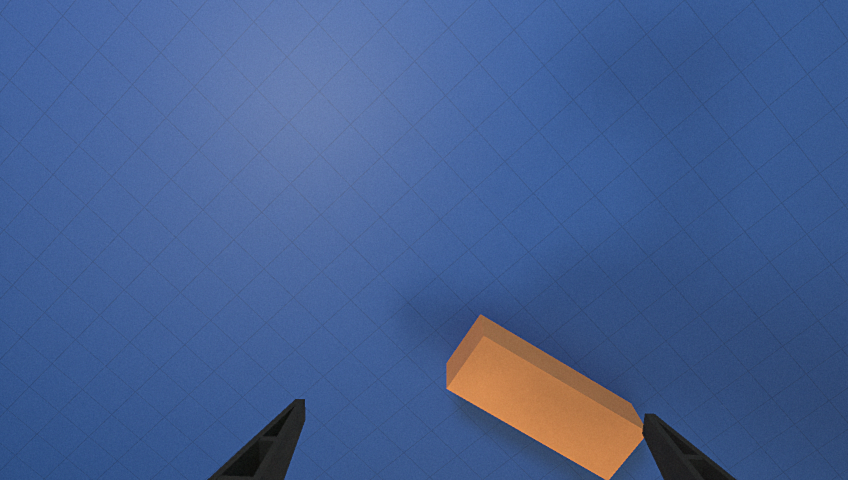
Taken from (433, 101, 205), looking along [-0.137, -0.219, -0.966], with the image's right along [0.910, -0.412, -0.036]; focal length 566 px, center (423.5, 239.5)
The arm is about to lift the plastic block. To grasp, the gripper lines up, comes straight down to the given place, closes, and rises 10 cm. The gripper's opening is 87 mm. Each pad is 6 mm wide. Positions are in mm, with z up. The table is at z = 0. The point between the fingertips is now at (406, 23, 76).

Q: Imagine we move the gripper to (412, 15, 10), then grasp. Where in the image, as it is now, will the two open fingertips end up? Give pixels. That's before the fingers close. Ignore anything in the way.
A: (371, 325) and (605, 334)

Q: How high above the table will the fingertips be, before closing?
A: 10 mm

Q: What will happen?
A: It slips out as the fingers close.
